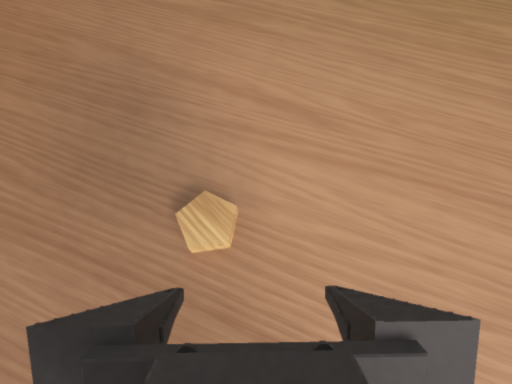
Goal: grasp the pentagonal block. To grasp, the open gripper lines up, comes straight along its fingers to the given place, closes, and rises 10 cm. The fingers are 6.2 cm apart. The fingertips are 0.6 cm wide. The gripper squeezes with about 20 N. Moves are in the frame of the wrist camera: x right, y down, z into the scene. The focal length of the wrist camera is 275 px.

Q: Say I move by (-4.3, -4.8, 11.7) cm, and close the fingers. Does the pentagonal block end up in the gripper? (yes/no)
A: no

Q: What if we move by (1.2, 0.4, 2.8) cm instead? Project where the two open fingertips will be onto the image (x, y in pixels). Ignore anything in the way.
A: (219, 282) and (333, 280)

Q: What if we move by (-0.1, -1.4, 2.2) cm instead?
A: (193, 251) and (312, 250)
